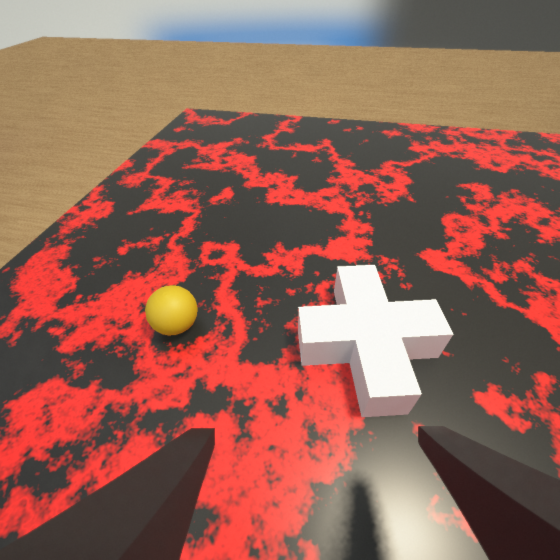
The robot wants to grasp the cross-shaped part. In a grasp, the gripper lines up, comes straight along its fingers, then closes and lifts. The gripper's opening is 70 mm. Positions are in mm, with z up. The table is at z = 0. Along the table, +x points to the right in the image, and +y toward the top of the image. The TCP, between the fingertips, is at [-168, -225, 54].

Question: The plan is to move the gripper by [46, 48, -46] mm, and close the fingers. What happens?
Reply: It's held firmly, and lifts cleanly.

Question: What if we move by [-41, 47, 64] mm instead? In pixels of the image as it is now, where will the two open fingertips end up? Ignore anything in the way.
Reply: [66, 202] and [295, 197]

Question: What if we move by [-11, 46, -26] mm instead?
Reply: [214, 356] and [354, 354]

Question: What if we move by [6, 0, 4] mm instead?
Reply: [231, 430] and [439, 428]
